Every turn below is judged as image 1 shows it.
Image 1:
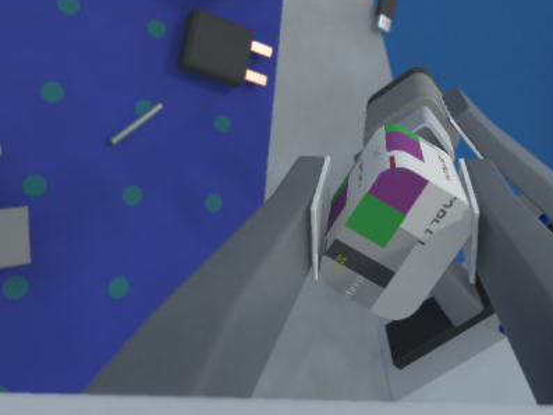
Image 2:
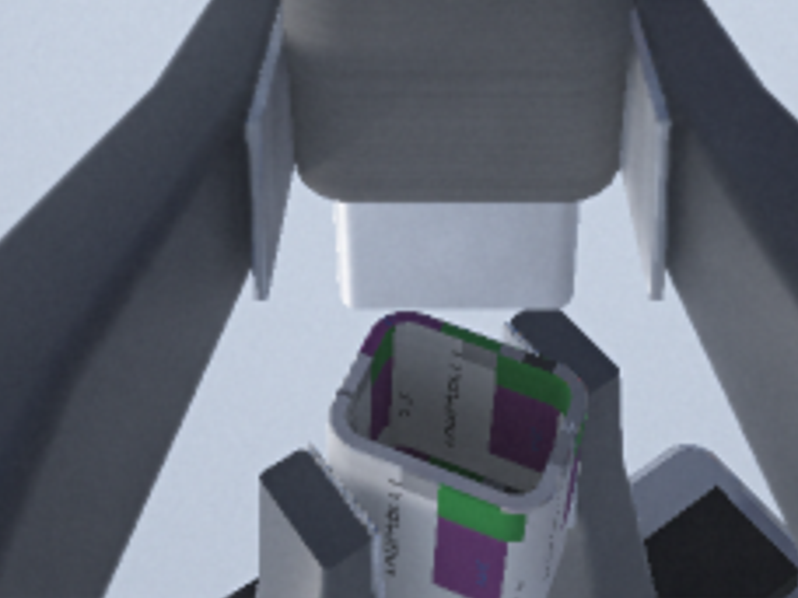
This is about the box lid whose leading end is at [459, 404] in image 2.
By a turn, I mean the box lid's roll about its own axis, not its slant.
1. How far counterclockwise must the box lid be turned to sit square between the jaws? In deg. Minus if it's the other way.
32
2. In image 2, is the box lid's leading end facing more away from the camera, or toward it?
toward
